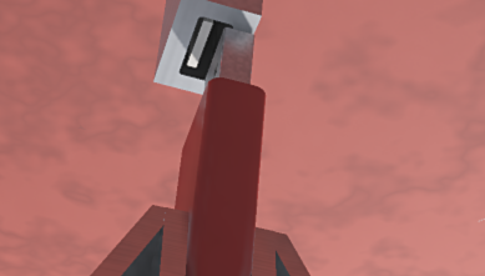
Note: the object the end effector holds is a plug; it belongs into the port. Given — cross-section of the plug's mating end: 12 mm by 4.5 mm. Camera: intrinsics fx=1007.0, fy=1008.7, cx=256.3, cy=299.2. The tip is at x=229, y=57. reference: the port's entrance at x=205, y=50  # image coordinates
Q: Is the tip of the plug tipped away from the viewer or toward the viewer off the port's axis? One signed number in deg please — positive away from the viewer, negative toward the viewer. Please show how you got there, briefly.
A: If it were straight, the plug would be seen about 47° from end-on
It's seen about 47° from end-on
Its back end leans 47 - 47 = 0°
So: 0

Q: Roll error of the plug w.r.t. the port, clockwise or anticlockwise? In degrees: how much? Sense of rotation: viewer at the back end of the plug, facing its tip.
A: 1 degree anticlockwise

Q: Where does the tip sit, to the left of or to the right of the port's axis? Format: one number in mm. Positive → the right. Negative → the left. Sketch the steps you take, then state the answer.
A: Tip at x=229, y=57, port at x=205, y=50
Gap along the axis ≈ 0.2 mm
Pushed straight in, it lands at x=229, y=56
Its miss has a component of 24.8 px to the right
Scale that way ≈ 6.89 px/mm
Offset = 24.8 / 6.89 = 3.6 mm
So: 3.6

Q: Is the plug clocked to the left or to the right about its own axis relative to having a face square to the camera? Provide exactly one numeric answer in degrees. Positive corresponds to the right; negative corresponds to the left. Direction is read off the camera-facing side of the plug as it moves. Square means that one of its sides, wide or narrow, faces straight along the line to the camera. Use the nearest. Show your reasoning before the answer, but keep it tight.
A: Across its tip, its midline runs from x=214, y=53 to x=244, y=61
Square to the camera, that would run from x=213, y=55 to x=244, y=59
So it's rolled about 11° to the right
So: 11

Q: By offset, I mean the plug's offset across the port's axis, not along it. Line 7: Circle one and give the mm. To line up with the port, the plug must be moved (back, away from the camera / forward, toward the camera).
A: Forward, toward the camera, 0.7 mm

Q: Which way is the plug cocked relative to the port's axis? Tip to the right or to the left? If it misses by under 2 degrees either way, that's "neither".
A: neither

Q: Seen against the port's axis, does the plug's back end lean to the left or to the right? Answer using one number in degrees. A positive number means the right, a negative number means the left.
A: 0

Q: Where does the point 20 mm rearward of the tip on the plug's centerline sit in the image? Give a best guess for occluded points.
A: x=217, y=167

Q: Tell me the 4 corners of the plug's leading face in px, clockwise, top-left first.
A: x=224, y=25, x=255, y=33, x=233, y=87, x=204, y=80

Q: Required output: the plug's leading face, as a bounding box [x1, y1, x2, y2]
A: [204, 25, 255, 87]

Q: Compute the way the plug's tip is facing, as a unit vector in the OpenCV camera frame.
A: [0.07, -0.87, 0.50]

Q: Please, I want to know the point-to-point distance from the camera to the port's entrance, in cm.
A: 15.1 cm

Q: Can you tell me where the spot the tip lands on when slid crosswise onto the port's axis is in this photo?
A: x=205, y=51
